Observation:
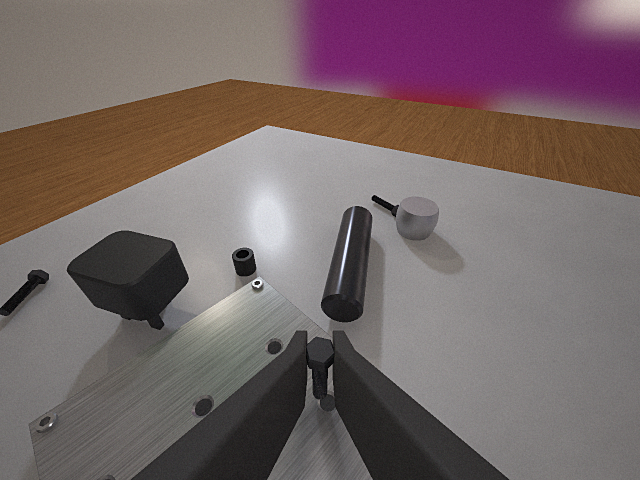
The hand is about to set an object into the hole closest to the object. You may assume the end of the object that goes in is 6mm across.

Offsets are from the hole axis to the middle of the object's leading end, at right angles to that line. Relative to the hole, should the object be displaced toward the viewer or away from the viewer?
Toward the viewer

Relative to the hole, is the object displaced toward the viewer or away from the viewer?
Away from the viewer

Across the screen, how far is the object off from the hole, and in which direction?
3 mm to the left

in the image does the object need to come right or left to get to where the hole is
right
